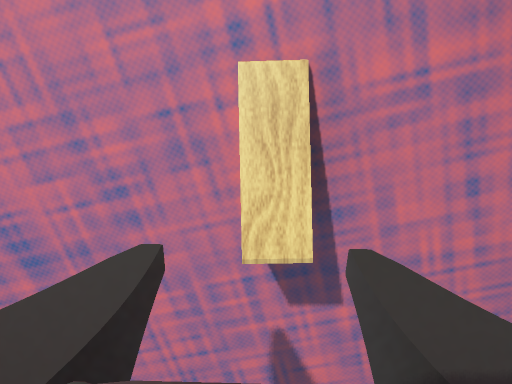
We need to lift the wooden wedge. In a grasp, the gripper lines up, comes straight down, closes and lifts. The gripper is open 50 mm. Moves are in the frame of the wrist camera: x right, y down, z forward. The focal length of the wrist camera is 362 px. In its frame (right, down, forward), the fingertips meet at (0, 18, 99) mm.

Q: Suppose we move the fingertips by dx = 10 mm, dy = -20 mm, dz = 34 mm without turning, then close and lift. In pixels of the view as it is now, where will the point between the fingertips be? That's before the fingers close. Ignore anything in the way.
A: (282, 188)

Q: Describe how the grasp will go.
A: It's held firmly, and lifts cleanly.

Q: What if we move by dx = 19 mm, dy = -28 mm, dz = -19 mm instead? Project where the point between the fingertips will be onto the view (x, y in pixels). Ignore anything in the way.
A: (340, 146)
